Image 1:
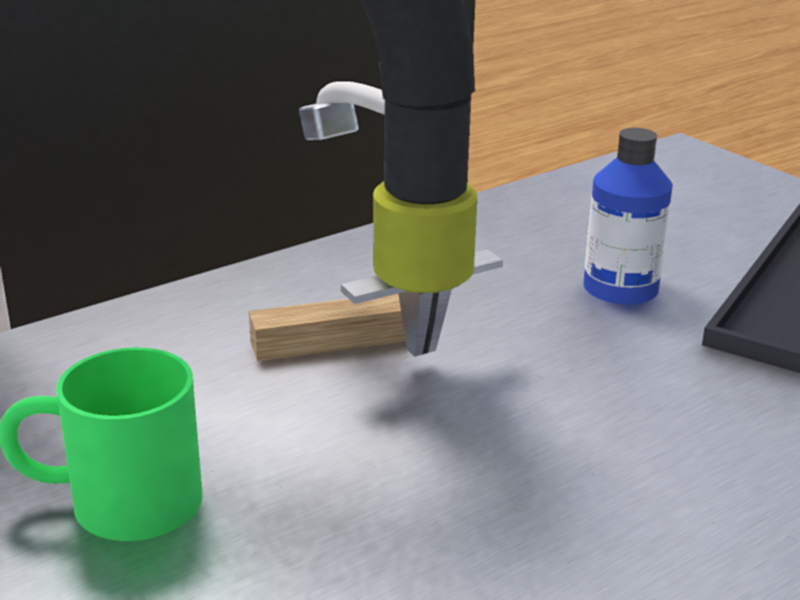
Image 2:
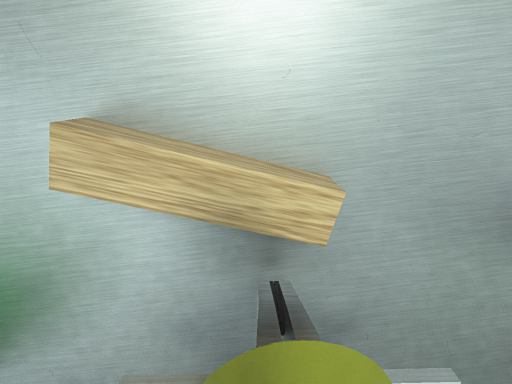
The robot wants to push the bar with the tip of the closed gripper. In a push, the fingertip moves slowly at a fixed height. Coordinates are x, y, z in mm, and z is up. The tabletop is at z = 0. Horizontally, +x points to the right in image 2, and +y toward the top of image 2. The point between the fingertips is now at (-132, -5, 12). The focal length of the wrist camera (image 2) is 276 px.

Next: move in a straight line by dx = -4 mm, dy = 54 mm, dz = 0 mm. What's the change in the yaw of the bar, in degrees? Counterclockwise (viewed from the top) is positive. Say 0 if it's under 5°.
18
